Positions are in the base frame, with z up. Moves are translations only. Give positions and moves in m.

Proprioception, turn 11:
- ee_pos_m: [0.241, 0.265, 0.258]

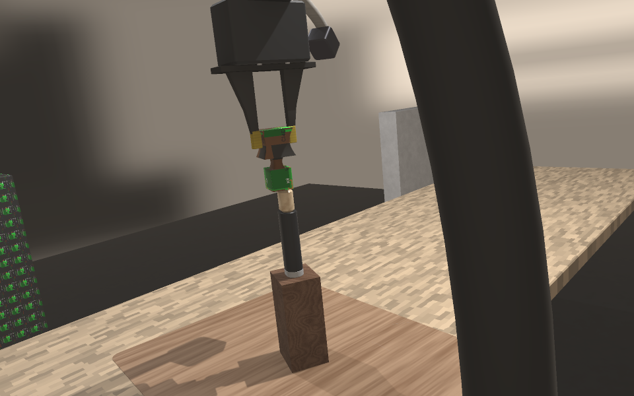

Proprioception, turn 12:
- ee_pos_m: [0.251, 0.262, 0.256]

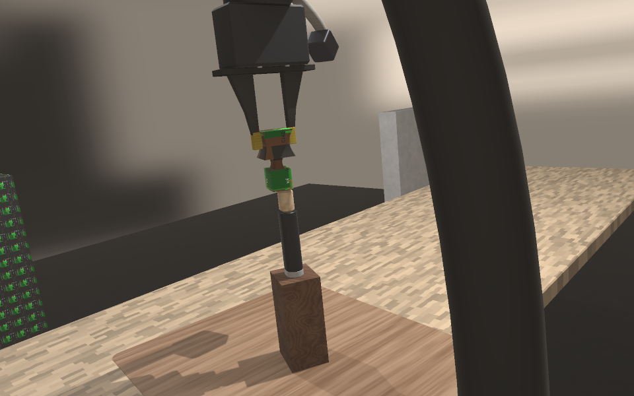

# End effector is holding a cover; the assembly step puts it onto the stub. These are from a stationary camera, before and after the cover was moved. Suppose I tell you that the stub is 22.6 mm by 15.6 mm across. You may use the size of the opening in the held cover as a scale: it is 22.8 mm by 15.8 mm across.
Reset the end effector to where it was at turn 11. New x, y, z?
[0.241, 0.265, 0.258]
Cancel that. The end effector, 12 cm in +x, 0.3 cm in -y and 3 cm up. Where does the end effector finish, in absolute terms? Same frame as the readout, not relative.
[0.371, 0.259, 0.286]
